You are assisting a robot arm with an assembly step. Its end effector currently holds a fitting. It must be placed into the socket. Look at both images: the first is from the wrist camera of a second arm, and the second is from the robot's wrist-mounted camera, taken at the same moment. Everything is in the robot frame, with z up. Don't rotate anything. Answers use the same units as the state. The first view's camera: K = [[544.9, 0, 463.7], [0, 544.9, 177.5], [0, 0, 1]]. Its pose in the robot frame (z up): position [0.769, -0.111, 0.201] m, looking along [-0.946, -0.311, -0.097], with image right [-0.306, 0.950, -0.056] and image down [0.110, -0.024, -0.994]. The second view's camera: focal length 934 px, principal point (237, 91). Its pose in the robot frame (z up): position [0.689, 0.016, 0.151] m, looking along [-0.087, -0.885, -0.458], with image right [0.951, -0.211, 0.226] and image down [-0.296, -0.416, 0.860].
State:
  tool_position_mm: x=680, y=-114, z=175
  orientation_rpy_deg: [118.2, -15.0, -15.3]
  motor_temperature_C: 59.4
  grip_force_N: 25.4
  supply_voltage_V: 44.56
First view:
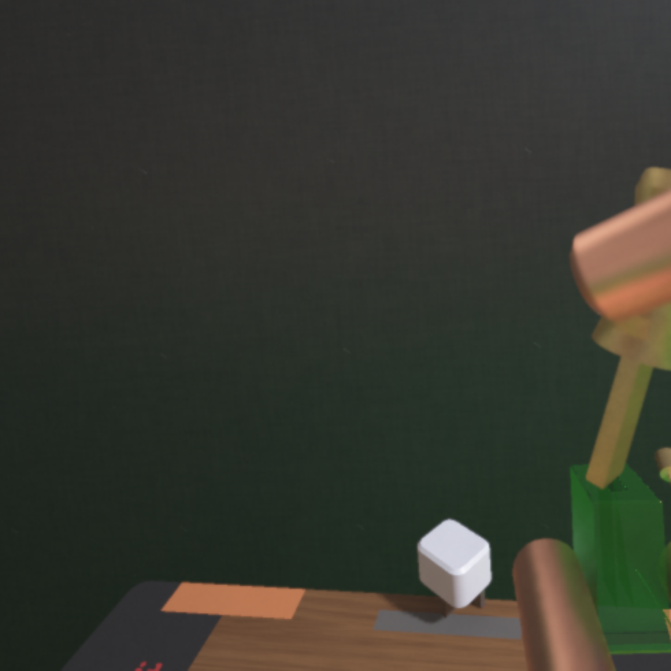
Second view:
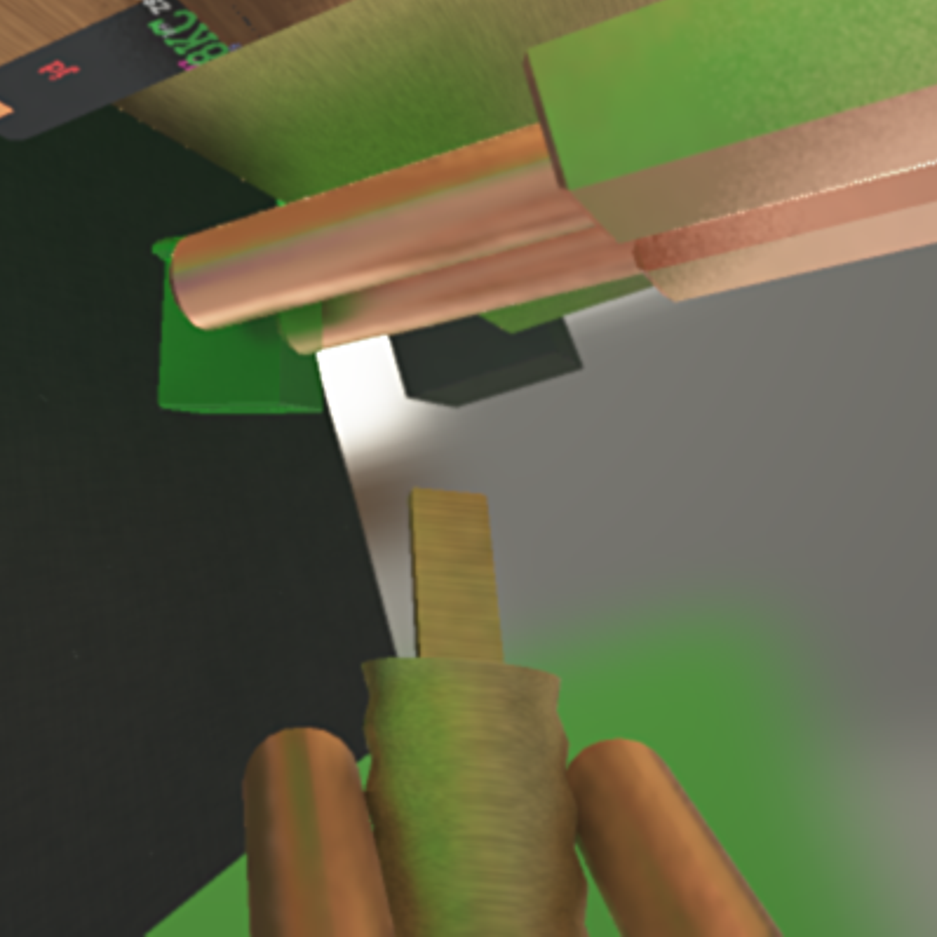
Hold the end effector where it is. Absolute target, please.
x=680, y=-114, z=175

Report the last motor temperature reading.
59.4 C
